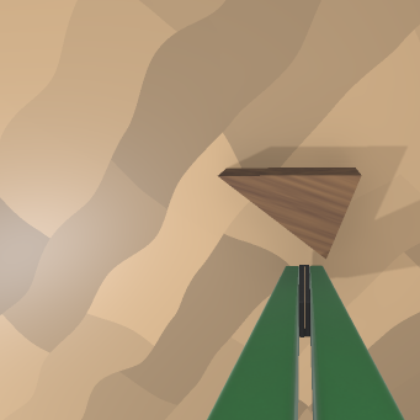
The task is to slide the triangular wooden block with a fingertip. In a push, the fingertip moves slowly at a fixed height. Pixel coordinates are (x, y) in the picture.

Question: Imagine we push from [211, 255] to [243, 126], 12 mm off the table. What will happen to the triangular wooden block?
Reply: It slides, and turns clockwise by about 40° (seen from above).
